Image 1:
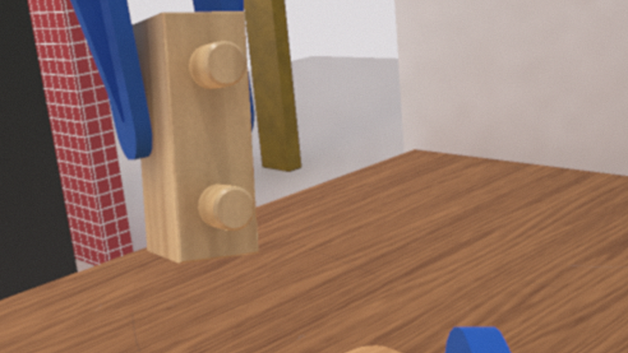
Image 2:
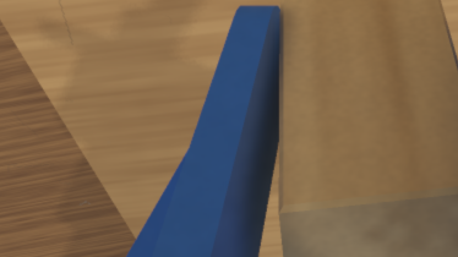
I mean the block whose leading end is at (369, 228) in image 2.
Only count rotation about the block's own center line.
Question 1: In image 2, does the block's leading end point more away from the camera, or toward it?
Away
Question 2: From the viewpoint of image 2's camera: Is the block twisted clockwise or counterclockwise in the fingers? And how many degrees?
Counterclockwise, 7°
